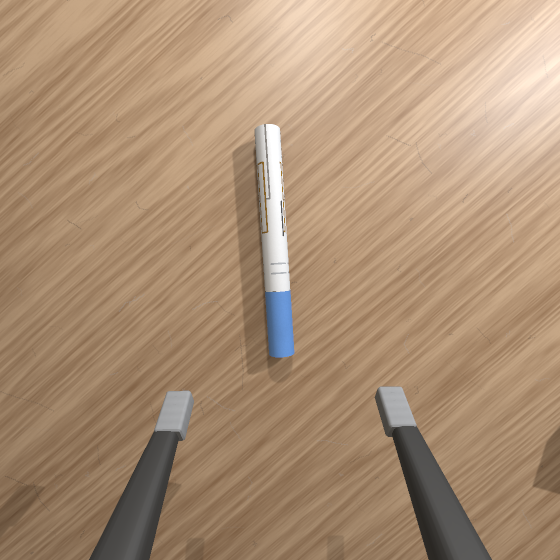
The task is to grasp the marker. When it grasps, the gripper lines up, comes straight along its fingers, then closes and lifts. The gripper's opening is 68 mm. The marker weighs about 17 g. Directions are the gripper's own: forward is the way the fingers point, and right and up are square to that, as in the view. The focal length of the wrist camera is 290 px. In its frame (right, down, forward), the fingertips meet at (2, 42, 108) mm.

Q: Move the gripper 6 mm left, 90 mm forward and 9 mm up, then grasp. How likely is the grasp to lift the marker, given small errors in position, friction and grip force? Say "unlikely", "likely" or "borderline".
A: unlikely

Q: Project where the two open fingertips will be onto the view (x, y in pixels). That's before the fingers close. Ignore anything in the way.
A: (215, 250) and (327, 247)

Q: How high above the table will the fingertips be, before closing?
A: 16 mm

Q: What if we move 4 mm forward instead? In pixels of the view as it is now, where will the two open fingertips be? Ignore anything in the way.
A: (195, 385) and (372, 382)

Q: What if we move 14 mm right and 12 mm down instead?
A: (234, 412) and (405, 408)

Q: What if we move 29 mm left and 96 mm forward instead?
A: (181, 258) and (288, 255)
